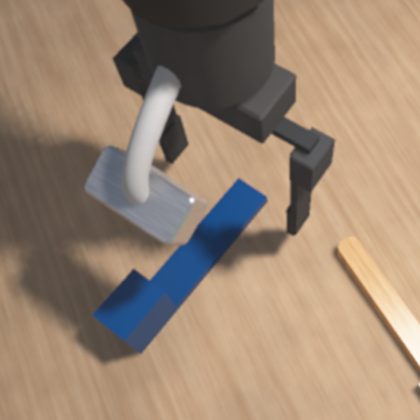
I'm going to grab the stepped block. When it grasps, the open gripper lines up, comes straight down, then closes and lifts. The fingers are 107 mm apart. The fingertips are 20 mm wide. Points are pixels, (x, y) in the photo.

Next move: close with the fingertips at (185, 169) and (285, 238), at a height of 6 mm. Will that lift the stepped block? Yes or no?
Yes
